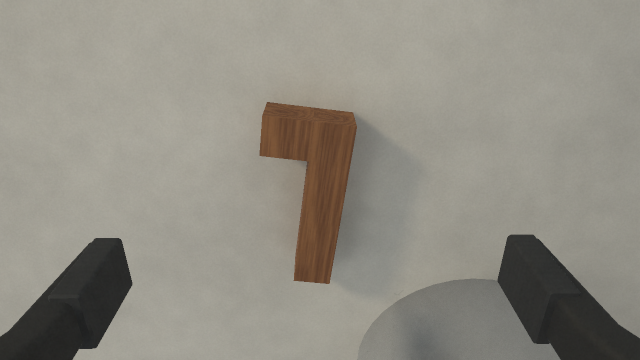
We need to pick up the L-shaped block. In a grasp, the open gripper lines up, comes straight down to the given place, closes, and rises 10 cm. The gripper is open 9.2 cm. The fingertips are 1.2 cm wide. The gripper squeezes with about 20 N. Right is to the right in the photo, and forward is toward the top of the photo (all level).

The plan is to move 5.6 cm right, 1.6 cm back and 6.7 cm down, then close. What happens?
A finger hits the L-shaped block on the way in.

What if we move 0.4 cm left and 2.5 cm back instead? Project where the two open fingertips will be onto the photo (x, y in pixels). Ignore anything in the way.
(130, 336) and (468, 332)

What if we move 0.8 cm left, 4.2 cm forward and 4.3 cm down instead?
(127, 53) and (443, 52)
